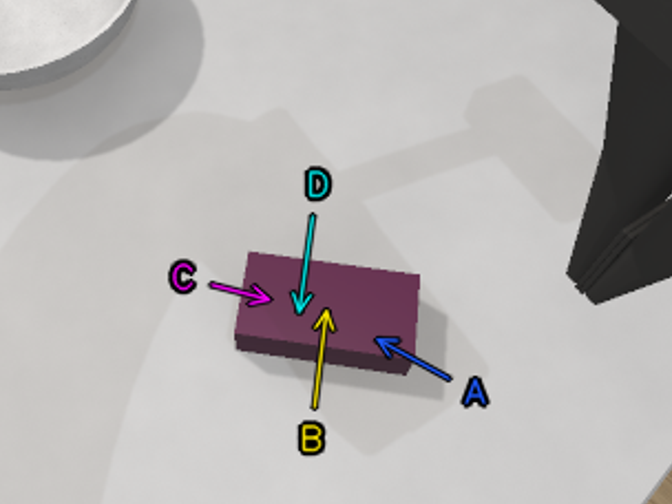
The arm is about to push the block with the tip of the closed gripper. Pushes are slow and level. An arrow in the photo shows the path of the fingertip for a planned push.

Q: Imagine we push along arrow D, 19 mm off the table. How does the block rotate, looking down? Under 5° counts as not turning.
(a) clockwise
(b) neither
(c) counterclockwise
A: c
